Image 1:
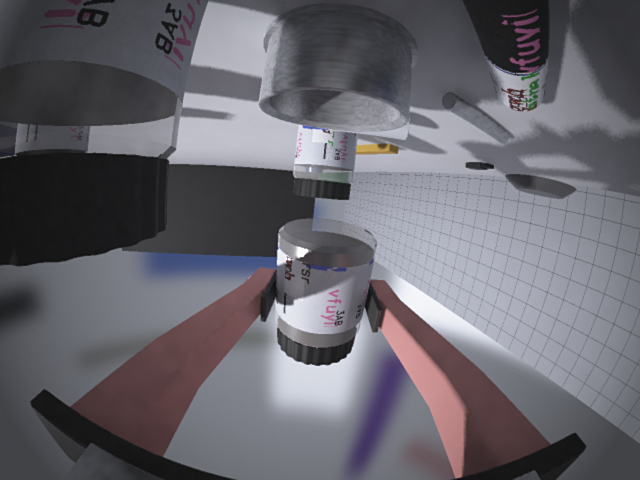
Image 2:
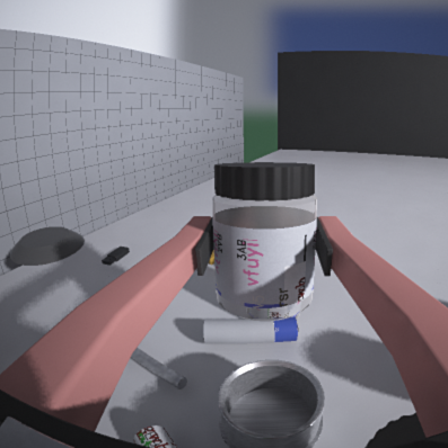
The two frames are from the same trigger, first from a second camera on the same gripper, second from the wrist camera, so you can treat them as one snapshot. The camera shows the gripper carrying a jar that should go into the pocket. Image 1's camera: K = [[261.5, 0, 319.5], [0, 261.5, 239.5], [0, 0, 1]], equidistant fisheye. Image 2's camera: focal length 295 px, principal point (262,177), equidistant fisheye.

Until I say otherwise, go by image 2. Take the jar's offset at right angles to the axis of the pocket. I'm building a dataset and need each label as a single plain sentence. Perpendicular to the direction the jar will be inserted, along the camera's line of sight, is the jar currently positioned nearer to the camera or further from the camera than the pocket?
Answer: It is positioned further from the camera.
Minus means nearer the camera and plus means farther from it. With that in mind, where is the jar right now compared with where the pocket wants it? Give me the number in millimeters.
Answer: +24.0 mm
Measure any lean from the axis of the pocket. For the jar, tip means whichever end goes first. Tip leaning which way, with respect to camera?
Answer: Toward the camera.
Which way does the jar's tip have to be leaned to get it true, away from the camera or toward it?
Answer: Away
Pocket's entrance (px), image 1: (333,114)
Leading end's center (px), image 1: (328,230)
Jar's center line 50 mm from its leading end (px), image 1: (317,321)
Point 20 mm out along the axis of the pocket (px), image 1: (327,170)
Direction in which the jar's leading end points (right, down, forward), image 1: [0.10, -0.94, -0.33]
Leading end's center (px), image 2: (264,298)
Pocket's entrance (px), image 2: (271,395)
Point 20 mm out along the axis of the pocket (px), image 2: (272,370)
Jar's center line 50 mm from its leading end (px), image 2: (264,193)
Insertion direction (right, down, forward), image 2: [0.01, 0.98, 0.21]
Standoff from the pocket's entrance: 45.3 mm
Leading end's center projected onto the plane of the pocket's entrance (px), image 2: (264,361)
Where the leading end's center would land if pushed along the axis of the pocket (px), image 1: (339,129)
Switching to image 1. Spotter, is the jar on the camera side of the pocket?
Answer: No
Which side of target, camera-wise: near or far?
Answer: Far.
